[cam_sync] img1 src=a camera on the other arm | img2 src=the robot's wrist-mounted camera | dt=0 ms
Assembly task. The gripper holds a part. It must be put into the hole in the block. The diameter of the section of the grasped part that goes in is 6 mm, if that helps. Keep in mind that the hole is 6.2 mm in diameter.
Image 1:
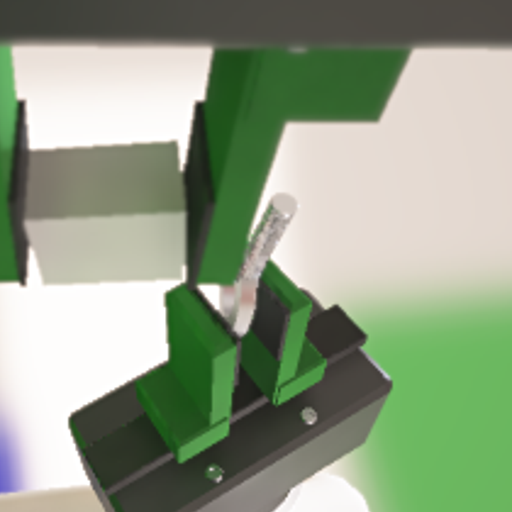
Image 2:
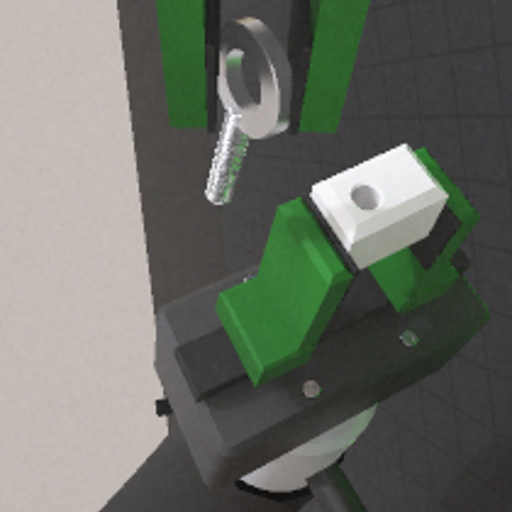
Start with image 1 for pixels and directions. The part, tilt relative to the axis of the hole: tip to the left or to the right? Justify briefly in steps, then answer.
Tip at (284, 202)
30 mm back along its center line: (243, 279)
If it were straight, that would be at (268, 282)
The difference has a component of 25.3 px to the left
At about 4.32 px/mm, that's 25.3 / 4.32 = 5.9 mm
Its rear end leans asin(5.9 / 30) = 11° that way, so its tip points to the right
So: Right
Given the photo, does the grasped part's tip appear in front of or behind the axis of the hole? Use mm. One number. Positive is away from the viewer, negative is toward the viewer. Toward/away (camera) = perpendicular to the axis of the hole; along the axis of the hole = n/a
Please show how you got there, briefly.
Image 1: tip at (284, 202), hole at (137, 257)
Image 2: tip at (218, 194), hole at (367, 196)
Let g be the gap along the axis, d the offset away from image 1's camera, and s the offset to the right in image 1
s ≈ 27.7 mm
In image 1 it looks -9.0 mm out along the axis: 0.57 g - 0.81 d + 0.15 s = -9.0
In image 2 it looks -10.7 mm out along the axis: 0.52 g + 0.44 d - 0.73 s = -10.7
Solving: g = 2.9 mm, d = 18.3 mm
So: +18.3
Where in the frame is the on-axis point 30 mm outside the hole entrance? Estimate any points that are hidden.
(142, 332)
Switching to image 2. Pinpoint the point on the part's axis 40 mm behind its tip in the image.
(255, 63)
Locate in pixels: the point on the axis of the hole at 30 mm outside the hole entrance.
(394, 117)
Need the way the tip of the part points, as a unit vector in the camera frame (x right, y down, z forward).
[-0.15, 0.68, 0.72]
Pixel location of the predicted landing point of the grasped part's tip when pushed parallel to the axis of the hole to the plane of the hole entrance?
(218, 200)
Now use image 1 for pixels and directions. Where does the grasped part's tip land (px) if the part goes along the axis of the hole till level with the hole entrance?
(286, 193)
